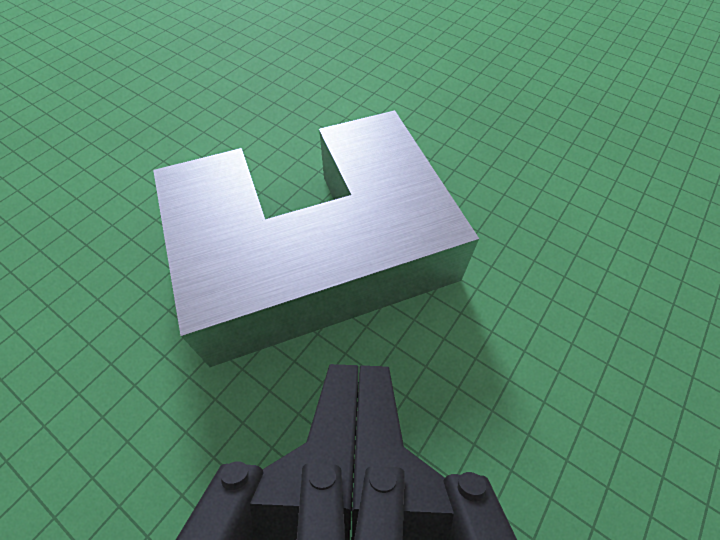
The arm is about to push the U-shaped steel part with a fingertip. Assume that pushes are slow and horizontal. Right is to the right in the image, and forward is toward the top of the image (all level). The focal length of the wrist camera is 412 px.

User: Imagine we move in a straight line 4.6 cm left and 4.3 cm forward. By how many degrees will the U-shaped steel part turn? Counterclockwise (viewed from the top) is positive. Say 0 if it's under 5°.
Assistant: -33

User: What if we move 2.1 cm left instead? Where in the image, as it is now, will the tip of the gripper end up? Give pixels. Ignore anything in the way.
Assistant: (279, 382)

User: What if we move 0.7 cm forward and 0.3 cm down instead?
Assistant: (358, 360)

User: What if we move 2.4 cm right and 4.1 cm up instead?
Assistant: (498, 313)

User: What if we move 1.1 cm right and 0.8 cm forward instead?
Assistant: (398, 353)
